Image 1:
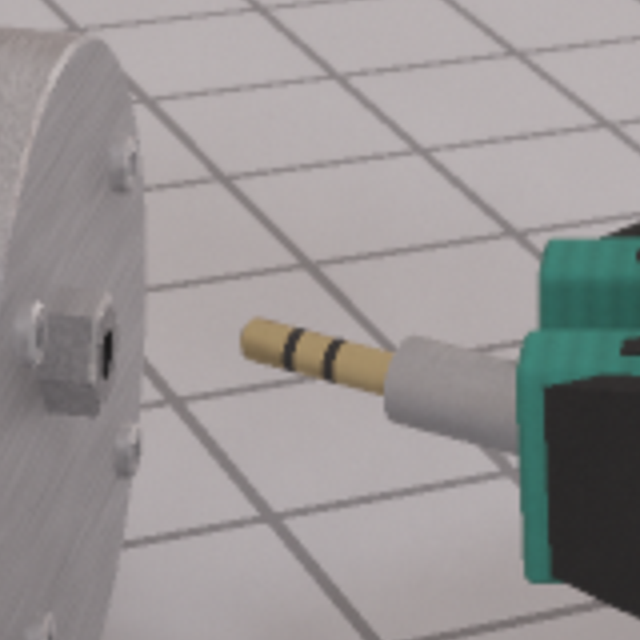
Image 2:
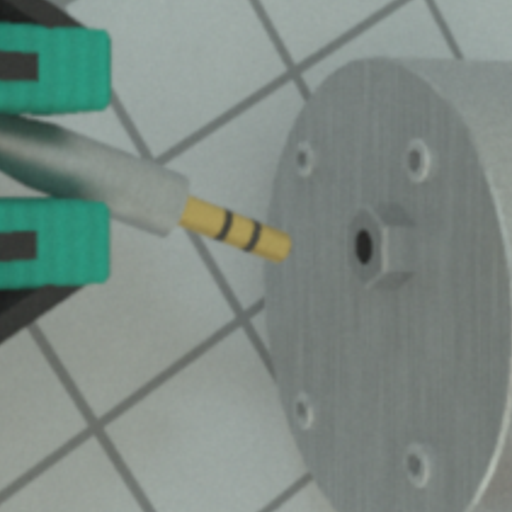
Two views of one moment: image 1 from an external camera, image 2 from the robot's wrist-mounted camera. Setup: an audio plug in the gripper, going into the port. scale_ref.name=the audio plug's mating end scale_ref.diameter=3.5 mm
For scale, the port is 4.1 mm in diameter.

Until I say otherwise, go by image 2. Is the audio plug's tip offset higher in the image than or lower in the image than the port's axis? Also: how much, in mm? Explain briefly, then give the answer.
Leading end at [285, 249], port at [364, 246]
Gap along the axis ≈ 11.3 mm
Pushed straight in, it lands at [376, 246]
Its miss has a component of 0.4 px toward the bottom of the picture
Scale that way ≈ 8.86 px/mm
Offset = 0.4 / 8.86 = 0.0 mm
=> 0.0 mm
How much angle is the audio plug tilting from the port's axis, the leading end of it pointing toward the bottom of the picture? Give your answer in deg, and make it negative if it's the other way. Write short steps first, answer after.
Leading end at [285, 249]
30 mm back along its center line: [32, 152]
If it were straight, that would be at [12, 257]
The difference has a component of 104.8 px toward the top of the picture
At about 10.08 px/mm, that's 104.8 / 10.08 = 10.4 mm
Its tail end leans asin(10.4 / 30) = 20° that way, so its leading end points toward the bottom of the picture
=> 20
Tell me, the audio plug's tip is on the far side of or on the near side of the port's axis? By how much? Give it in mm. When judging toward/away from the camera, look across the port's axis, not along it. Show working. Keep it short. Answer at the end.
Image 2: leading end at [285, 249], port at [364, 246]
Image 1: leading end at [247, 337], port at [106, 354]
Let g be the gap along the axis, d the offset away from image 2's camera, and s the offset downward in image 2
s ≈ 0.0 mm
In image 2 it looks 8.4 mm out along the axis: 0.87 g + 0.5 d = 8.4
In image 1 it looks -2.4 mm across the axis (down is positive): 0.84 d - 0.54 s = -2.4
Solving: g = 11.3 mm, d = -2.9 mm
=> 2.9 mm to the near side
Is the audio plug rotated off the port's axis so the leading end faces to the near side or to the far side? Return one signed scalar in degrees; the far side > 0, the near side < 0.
3
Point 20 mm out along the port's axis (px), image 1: [356, 378]
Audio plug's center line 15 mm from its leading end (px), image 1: [416, 382]
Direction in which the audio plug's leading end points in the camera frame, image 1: [-0.90, -0.27, 0.35]
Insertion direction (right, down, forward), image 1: [-0.99, -0.10, 0.06]
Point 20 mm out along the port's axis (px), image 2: [201, 251]
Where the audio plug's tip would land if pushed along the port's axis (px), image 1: [105, 323]
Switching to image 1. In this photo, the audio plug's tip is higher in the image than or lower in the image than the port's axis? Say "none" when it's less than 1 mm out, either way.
Higher
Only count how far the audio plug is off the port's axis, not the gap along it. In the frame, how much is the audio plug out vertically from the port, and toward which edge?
2.4 mm, toward the top edge
